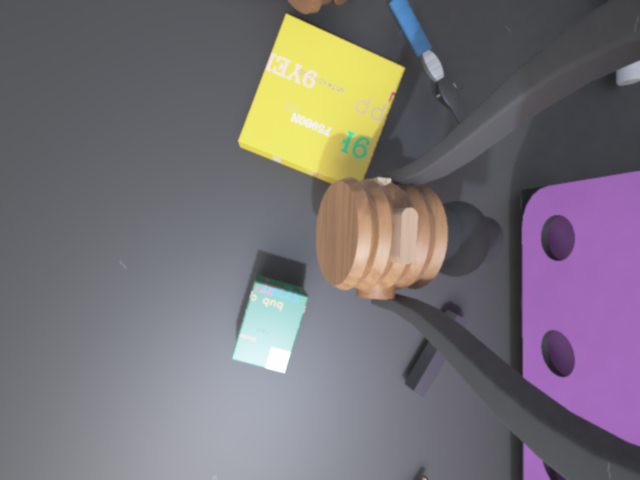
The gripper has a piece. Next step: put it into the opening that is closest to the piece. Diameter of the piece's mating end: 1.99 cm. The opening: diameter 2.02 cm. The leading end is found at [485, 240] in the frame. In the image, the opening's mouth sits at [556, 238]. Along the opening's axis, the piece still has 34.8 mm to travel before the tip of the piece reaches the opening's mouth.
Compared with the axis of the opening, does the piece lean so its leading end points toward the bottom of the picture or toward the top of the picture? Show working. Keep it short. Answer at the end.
Leading end at [485, 240]
50 mm back along its center line: [380, 235]
If it were straight, that would be at [368, 244]
The difference has a component of 8.0 px toward the top of the picture
At about 2.6 px/mm, that's 8.0 / 2.6 = 3.1 mm
Its rear end leans asin(3.1 / 50) = 4° that way, so its leading end points toward the bottom of the picture
=> down

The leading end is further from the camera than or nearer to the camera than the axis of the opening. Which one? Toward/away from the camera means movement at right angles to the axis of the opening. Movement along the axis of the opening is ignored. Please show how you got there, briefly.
Leading end at [485, 240], opening at [556, 238]
Gap along the axis ≈ 34.8 mm
Pushed straight in, it lands at [561, 237]
Its miss has a component of 4.7 px nearer to the camera
Scale that way ≈ 1.72 px/mm
Offset = 4.7 / 1.72 = 2.7 mm
=> nearer

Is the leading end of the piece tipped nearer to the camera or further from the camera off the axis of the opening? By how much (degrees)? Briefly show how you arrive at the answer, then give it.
If it were straight, the piece would be seen about 59° from end-on
It's seen about 45° from end-on
Its rear end leans 59 - 45 = 14° nearer to the camera, so its leading end points further from the camera
=> further, 14 deg

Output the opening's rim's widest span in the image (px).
46 px

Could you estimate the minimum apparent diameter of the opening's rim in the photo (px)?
34 px

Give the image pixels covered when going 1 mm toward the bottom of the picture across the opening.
2.3

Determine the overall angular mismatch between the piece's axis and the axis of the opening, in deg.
15 deg
